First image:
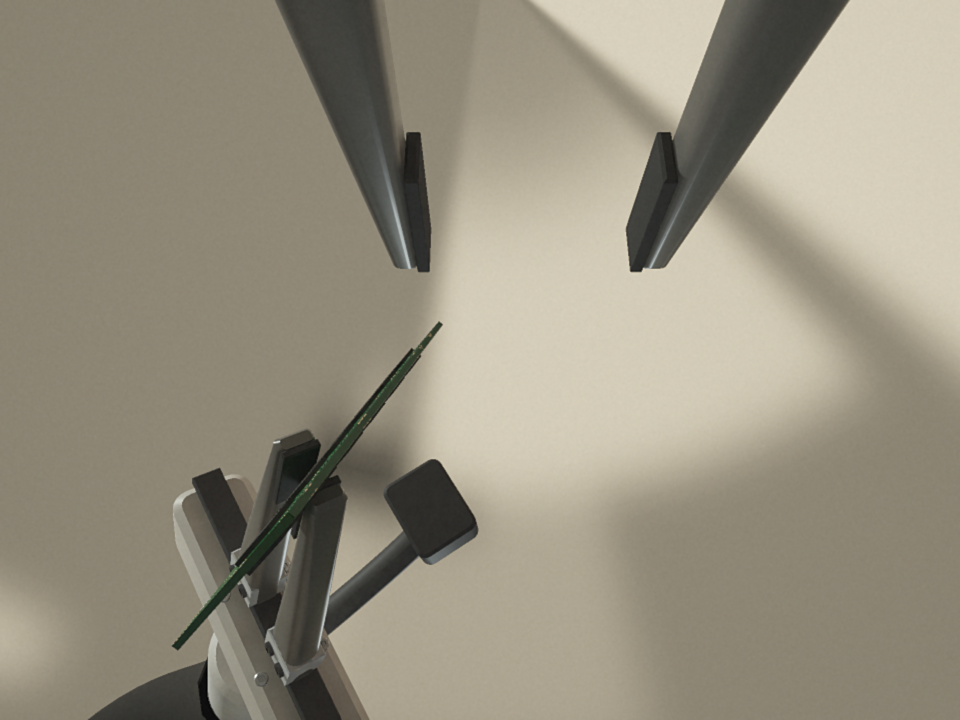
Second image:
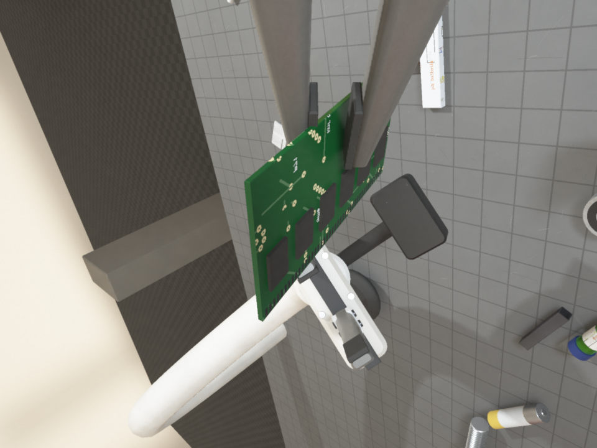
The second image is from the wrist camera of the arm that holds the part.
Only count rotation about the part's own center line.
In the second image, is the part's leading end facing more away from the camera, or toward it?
Away
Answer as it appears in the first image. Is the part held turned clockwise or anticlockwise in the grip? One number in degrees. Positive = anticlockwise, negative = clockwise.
30.9
